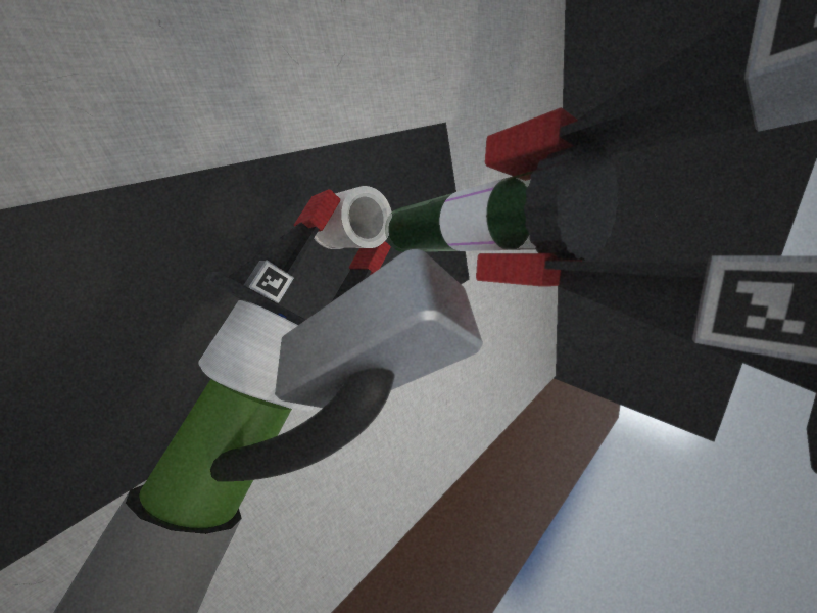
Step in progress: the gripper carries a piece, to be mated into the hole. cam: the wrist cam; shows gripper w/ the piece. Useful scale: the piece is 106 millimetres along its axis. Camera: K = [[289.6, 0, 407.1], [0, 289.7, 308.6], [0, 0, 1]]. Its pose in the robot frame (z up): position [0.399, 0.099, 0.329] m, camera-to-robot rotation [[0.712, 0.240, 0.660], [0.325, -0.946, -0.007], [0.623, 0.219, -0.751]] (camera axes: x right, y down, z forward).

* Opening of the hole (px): (368,217)
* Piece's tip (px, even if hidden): (403,230)
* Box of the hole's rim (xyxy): [350, 196, 385, 238]
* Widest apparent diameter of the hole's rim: 43 px
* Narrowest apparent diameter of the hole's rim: 34 px
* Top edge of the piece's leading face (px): (401,210)
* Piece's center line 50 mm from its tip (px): (459,222)
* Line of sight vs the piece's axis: 30°
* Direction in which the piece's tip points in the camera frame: [-0.51, -0.16, 0.84]
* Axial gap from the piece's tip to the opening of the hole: 30.2 mm
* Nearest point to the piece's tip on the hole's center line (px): (396,214)
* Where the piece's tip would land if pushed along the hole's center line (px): (374,232)
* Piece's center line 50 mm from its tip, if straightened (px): (471,226)
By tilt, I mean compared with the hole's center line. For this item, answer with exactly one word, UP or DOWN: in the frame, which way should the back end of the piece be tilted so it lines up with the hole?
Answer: DOWN
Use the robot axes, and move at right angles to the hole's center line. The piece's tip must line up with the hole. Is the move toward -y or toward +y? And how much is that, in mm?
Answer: +y, 6.3 mm
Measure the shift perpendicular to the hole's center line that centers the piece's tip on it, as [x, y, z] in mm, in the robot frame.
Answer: [-7.6, 6.3, -0.3]
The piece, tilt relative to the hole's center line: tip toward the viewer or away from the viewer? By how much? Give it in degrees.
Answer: Away, 9°
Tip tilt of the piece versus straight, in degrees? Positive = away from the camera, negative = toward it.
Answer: +9°
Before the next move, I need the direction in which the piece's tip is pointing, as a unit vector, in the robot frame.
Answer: [0.16, -0.02, -0.99]
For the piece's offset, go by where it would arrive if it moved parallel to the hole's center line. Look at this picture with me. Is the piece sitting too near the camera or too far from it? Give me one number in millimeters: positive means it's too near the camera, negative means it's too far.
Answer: -3.7 mm
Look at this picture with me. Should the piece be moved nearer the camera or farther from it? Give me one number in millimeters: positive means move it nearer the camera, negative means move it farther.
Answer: +3.7 mm
